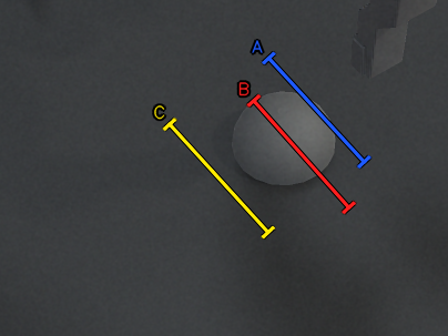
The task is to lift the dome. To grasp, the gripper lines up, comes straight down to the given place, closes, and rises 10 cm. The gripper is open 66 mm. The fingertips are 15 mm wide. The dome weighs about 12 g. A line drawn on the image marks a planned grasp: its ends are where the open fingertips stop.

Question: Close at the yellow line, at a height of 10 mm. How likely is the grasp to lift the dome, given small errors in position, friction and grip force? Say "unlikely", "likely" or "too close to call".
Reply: unlikely
